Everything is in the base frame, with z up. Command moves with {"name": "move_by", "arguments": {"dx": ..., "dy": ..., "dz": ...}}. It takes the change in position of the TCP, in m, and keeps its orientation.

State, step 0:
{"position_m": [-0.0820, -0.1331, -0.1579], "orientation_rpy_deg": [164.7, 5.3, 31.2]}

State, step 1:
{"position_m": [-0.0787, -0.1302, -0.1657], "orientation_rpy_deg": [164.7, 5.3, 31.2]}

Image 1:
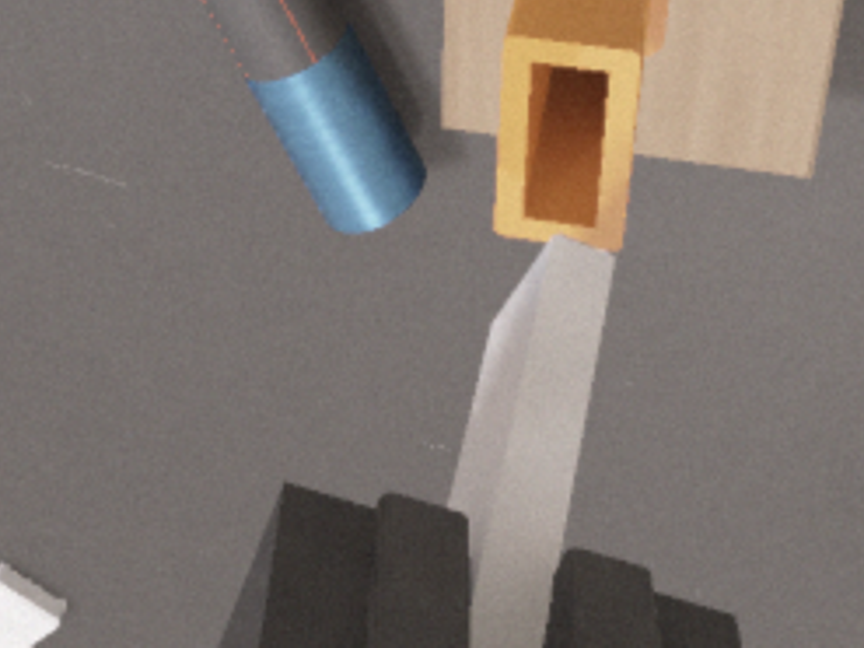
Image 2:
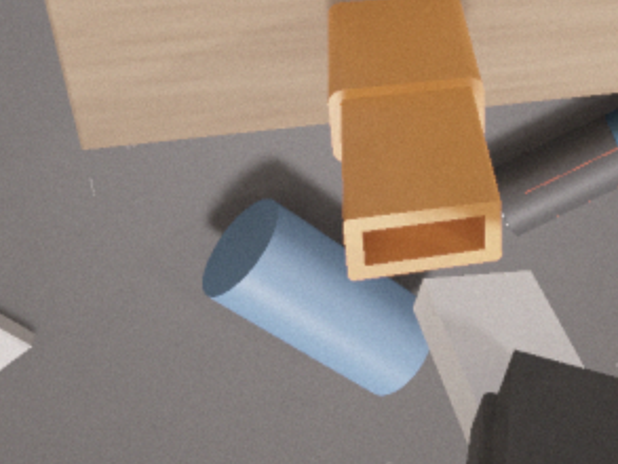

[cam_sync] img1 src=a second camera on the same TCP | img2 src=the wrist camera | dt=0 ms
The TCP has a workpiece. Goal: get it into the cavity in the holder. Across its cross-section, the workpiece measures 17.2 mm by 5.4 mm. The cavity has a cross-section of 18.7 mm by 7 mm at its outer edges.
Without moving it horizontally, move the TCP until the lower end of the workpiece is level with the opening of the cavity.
{"name": "move_by", "arguments": {"dx": 0.0000, "dy": 0.0000, "dz": -0.0109}}

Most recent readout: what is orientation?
[164.7, 5.3, 31.2]
